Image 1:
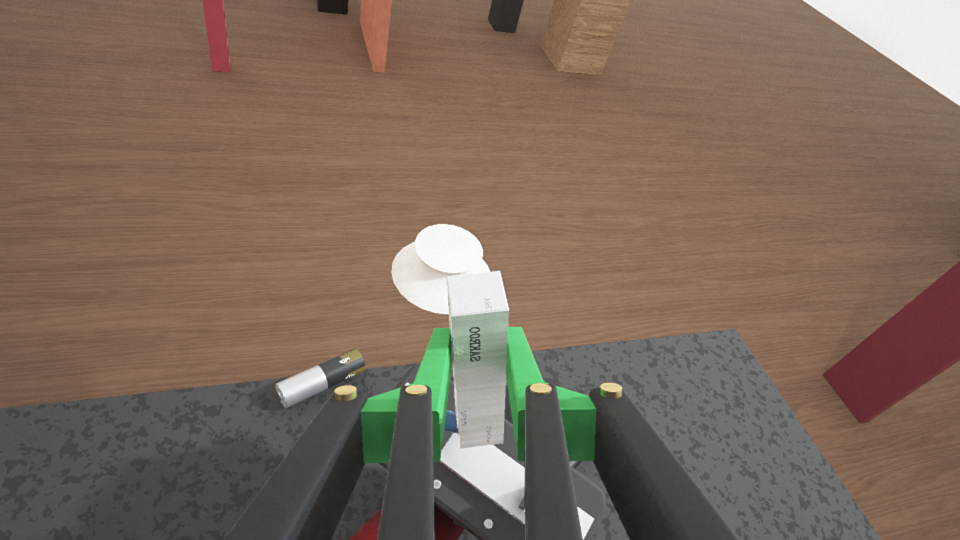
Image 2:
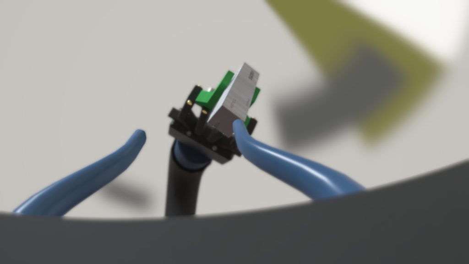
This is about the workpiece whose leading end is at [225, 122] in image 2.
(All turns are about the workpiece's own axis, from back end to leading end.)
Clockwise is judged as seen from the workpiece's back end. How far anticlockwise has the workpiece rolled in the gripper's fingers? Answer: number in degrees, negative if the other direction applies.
7
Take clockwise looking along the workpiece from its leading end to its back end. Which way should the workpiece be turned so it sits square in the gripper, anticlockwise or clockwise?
anticlockwise
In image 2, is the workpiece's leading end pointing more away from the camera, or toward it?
toward
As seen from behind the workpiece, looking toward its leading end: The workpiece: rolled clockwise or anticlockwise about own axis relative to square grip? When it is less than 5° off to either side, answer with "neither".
anticlockwise
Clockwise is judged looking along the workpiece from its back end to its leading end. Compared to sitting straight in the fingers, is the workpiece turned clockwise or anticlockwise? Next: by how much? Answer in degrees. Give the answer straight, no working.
anticlockwise, 7°
